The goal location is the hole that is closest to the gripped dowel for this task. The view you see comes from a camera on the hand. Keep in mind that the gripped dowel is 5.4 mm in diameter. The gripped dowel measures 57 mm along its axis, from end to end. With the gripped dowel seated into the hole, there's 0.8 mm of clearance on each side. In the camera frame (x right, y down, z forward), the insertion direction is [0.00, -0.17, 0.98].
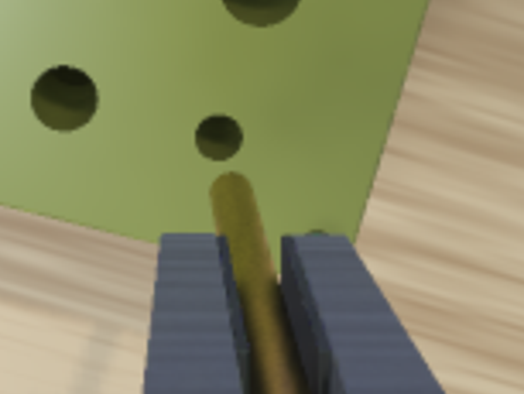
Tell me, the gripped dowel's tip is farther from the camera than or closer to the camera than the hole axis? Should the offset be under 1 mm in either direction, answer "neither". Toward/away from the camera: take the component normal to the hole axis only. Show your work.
Tip at (231, 192), hole at (218, 137)
Gap along the axis ≈ 24.3 mm
Pushed straight in, it lands at (218, 138)
Its miss has a component of 0.6 px farther from the camera
Scale that way ≈ 6.65 px/mm
Offset = 0.6 / 6.65 = 0.1 mm
So: neither
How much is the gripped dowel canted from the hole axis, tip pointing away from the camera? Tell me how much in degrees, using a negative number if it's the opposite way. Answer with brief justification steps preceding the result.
If it were straight, the gripped dowel would be seen about 19° from end-on
It's seen about 19° from end-on
Its back end leans 19 - 19 = 0°
So: 0
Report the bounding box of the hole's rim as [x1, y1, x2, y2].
[194, 114, 242, 160]
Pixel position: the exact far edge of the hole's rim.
(223, 160)
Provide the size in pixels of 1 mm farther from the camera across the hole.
6.7
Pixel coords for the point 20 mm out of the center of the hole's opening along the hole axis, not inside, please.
(228, 181)
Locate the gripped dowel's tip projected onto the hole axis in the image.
(231, 192)
